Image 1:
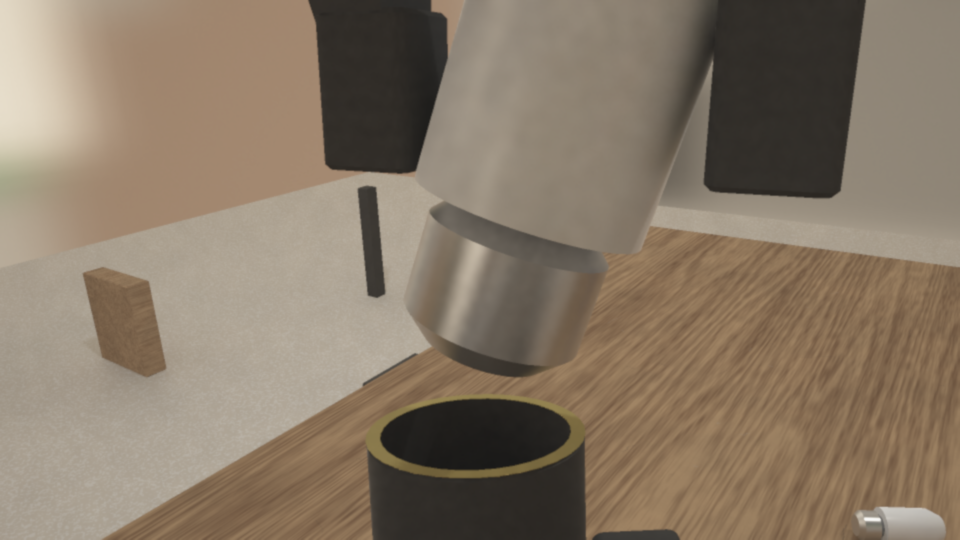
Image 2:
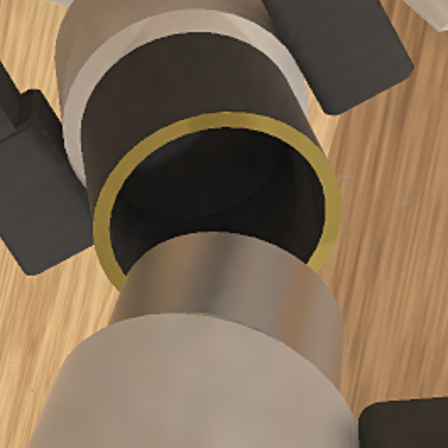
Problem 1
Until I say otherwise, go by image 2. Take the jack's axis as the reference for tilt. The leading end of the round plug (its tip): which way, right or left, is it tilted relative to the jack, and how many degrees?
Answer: Right, 20°
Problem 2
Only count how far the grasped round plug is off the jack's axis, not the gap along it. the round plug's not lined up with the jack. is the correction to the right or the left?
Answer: to the right
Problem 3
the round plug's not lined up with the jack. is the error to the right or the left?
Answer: to the left
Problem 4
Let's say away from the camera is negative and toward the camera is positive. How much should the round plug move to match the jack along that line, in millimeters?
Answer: +2.1 mm
